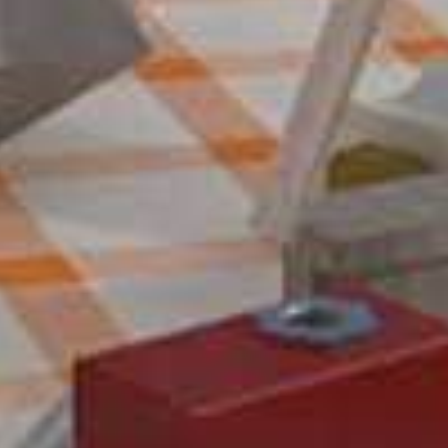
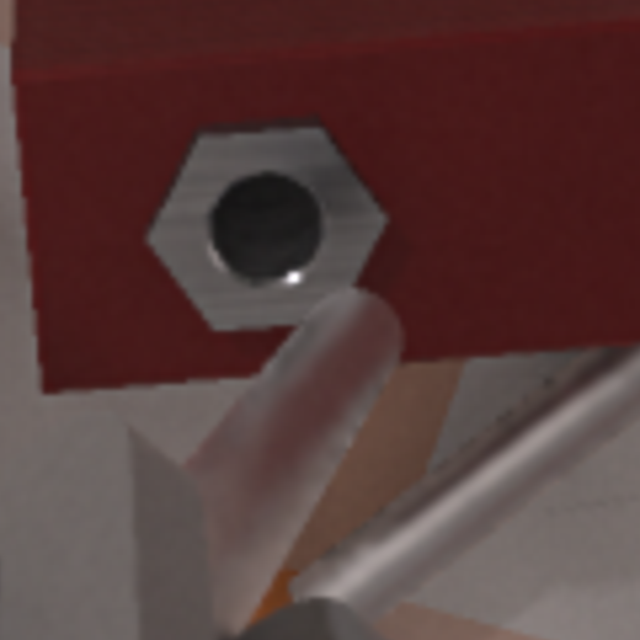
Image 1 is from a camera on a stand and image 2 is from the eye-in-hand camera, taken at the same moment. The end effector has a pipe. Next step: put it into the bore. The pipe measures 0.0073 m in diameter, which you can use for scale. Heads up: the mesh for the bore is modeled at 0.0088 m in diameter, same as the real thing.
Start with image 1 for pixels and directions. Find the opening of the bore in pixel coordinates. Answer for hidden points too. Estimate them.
(316, 317)

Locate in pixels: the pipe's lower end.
(272, 230)

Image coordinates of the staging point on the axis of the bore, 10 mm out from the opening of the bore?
(316, 250)

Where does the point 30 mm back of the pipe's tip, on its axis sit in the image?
(343, 45)

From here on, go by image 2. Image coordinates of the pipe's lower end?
(353, 339)

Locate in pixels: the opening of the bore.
(267, 229)

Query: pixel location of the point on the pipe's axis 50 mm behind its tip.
(265, 464)

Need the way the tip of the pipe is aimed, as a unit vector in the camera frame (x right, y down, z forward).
[0.17, 0.07, 0.98]

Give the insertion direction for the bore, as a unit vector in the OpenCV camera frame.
[-0.02, -0.23, 0.97]

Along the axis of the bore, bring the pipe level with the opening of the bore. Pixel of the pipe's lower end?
(338, 263)

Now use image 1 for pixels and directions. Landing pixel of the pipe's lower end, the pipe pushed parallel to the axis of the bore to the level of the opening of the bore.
(272, 319)

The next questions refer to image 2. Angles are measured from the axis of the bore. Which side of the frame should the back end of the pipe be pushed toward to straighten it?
Right

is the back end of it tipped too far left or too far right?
left

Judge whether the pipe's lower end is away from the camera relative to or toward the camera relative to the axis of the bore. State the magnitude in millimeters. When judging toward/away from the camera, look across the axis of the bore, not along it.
Away, 4 mm

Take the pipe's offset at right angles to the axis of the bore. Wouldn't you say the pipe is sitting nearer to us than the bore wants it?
No

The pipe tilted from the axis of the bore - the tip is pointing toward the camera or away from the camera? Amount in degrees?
Away, 19°

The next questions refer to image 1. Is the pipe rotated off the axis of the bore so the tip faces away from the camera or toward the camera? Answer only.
Away

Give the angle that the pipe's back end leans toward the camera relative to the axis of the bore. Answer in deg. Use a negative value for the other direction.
+8
